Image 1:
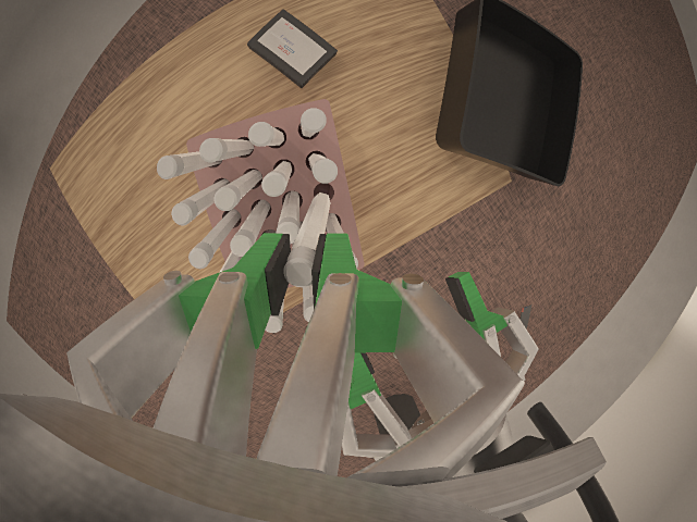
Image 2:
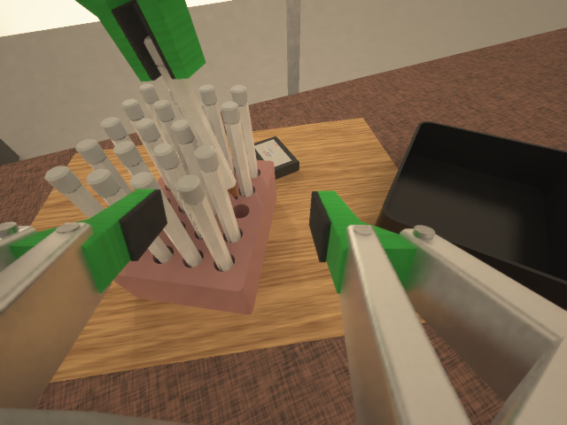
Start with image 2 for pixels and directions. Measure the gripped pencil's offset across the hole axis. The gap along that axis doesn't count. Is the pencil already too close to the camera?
No
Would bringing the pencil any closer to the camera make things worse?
No
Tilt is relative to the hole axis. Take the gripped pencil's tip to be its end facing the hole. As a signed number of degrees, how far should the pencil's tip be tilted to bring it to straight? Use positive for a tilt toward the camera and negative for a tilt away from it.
-2.8°
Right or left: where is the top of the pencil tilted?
left
